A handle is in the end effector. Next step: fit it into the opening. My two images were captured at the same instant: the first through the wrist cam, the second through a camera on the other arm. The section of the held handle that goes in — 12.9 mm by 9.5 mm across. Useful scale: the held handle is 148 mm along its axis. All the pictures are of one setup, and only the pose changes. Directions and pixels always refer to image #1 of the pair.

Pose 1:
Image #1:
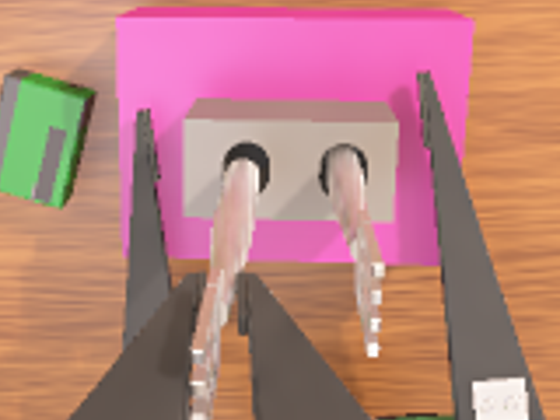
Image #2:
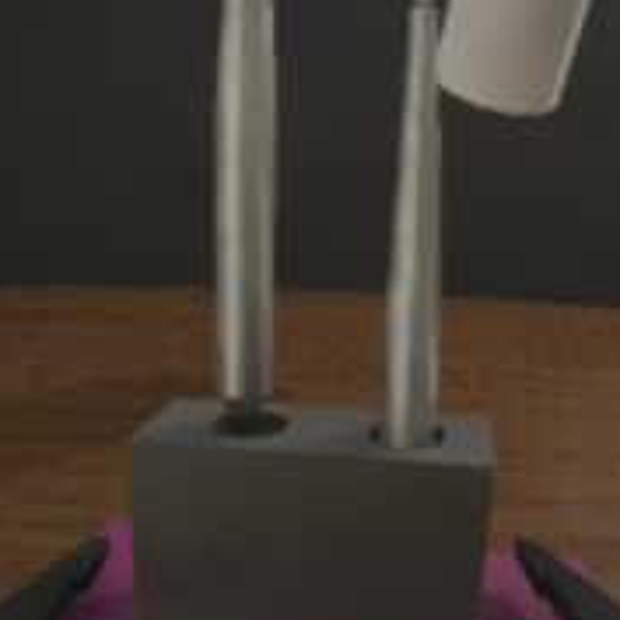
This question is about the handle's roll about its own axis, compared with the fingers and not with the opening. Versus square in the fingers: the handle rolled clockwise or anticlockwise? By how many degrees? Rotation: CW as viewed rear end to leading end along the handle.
0°
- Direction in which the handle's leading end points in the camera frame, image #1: [0.08, -0.29, 0.95]
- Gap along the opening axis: 2.9 mm

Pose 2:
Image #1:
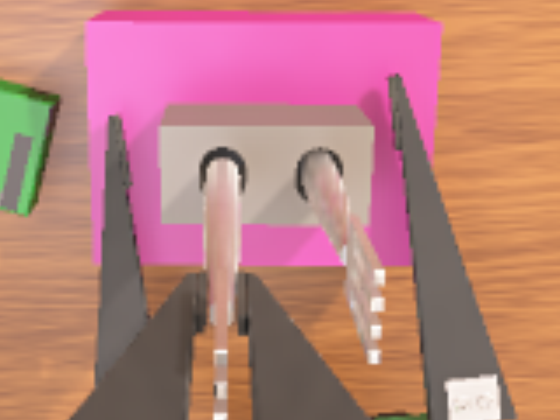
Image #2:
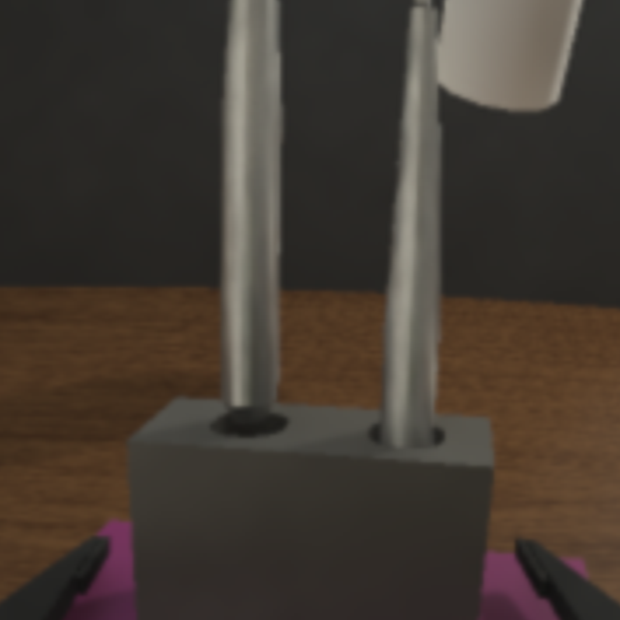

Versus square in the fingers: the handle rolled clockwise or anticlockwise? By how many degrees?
0°
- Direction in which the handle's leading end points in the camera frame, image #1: [0.01, -0.30, 0.95]
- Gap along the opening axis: 1.0 mm

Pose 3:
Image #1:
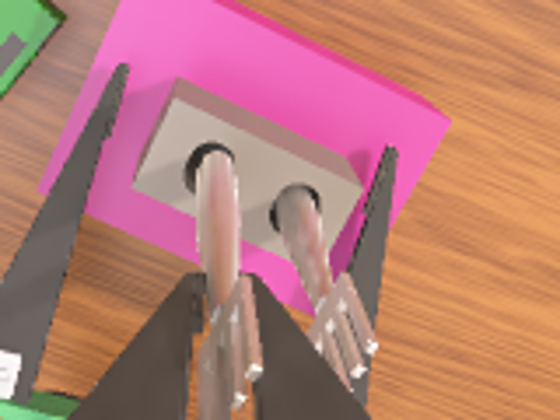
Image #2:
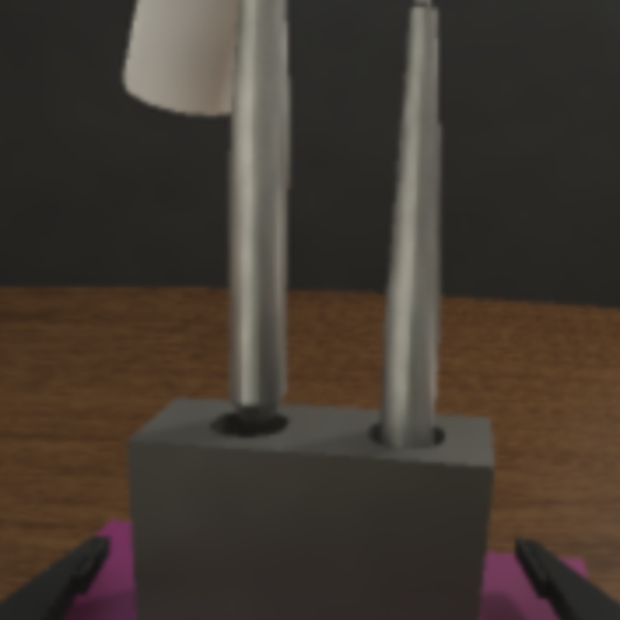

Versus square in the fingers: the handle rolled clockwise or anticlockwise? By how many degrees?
Clockwise, 26°
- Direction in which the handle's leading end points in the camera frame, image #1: [-0.01, -0.32, 0.95]
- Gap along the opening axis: 1.0 mm

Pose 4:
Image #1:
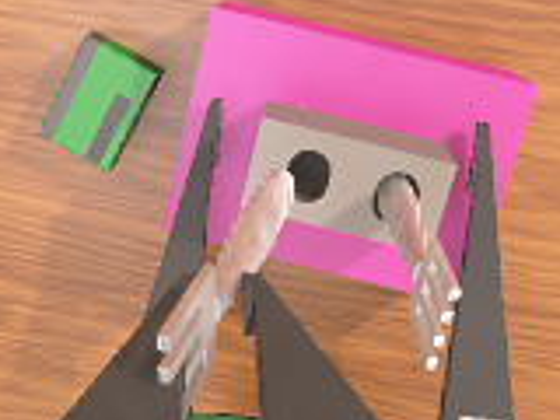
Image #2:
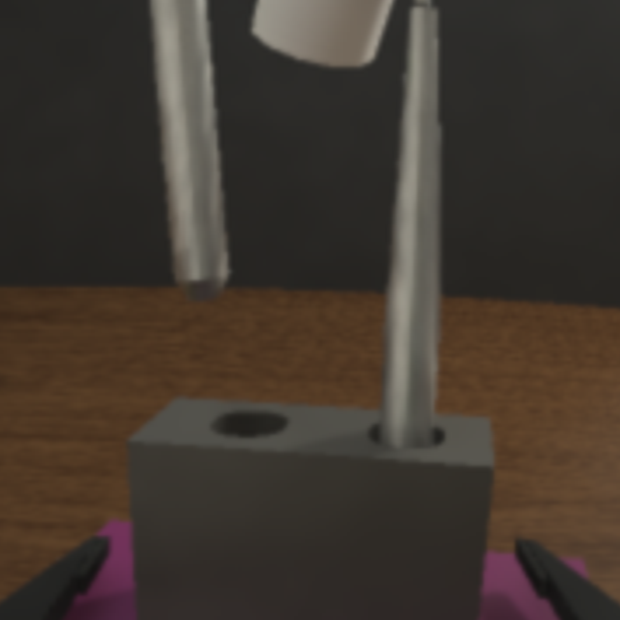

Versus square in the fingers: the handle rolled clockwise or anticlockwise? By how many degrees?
0°
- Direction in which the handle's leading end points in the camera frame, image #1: [0.19, -0.26, 0.95]
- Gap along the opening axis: 23.2 mm

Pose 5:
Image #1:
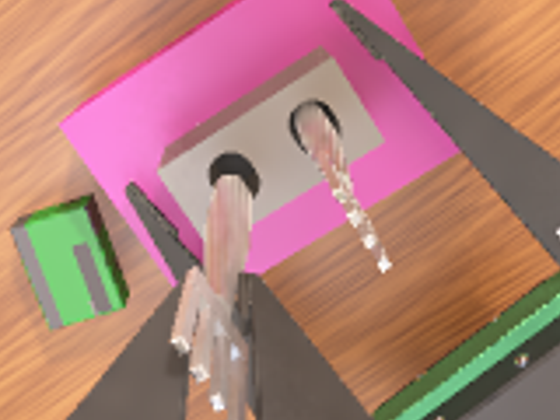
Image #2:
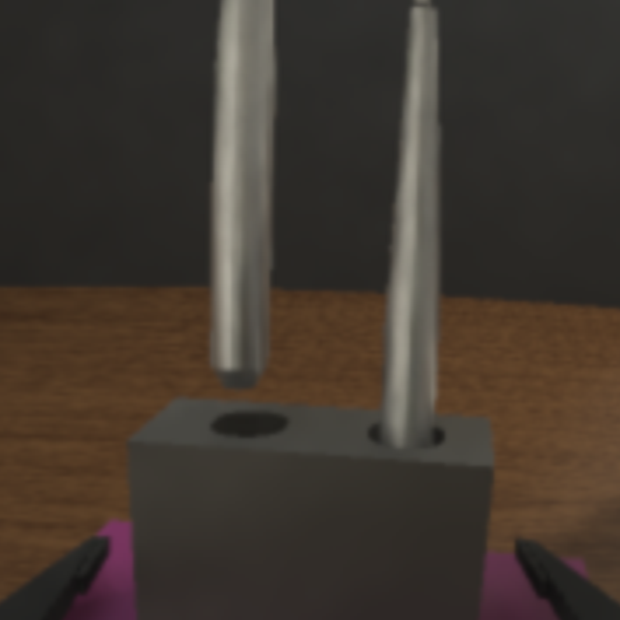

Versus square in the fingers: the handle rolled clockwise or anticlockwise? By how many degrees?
Anticlockwise, 32°
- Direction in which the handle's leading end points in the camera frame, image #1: [0.05, -0.25, 0.97]
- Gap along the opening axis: 7.6 mm
